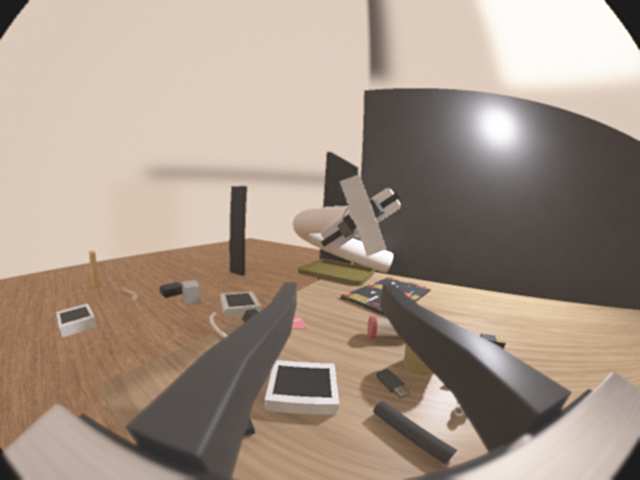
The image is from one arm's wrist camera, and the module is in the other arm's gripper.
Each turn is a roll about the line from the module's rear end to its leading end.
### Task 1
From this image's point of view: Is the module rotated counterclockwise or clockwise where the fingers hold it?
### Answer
Clockwise
